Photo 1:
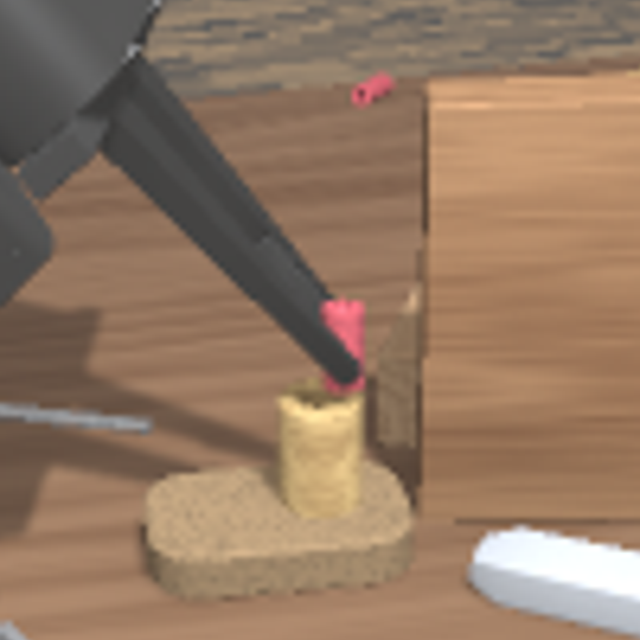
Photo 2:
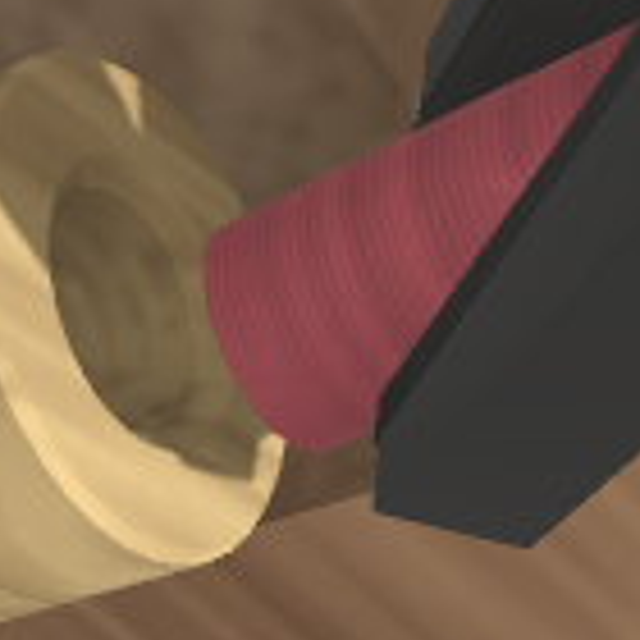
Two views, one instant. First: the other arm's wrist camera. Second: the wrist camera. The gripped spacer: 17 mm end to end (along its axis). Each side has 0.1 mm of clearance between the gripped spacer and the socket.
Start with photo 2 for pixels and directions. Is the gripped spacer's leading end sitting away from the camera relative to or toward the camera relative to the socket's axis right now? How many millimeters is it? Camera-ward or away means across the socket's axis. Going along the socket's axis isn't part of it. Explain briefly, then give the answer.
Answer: Photo 2: tip at [274, 338], socket at [143, 301]
Photo 1: tip at [342, 386], socket at [319, 396]
Let g be the gap along the axis, d the offset away from photo 2's camera, and s the offset downward in photo 2
s ≈ 2.5 mm
In photo 2 it looks 3.3 mm out along the axis: 0.87 g + 0.49 d - 0.01 s = 3.3
In photo 1 it looks 4.6 mm across the axis (right is positive): 0.72 d + 0.69 s = 4.6
Solving: g = 1.6 mm, d = 4.0 mm
Final answer: away, 4.0 mm
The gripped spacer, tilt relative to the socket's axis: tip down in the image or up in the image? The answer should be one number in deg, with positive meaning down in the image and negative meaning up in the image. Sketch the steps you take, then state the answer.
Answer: Tip at [274, 338]
10 mm back along its center line: [582, 198]
If it were straight, that would be at [583, 230]
The difference has a component of 30.1 px up in the image
At about 33.84 px/mm, that's 30.1 / 33.84 = 0.9 mm
Its tail end leans asin(0.9 / 10) = 5° that way, so its tip points down in the image
Final answer: 5
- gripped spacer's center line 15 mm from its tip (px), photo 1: [342, 314]
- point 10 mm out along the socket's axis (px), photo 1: [319, 351]
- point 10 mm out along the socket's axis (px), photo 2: [445, 188]
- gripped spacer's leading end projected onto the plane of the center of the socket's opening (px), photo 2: [228, 354]
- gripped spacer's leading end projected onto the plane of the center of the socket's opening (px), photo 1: [342, 394]
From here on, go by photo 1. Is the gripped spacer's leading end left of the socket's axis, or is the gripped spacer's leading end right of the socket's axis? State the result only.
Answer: right
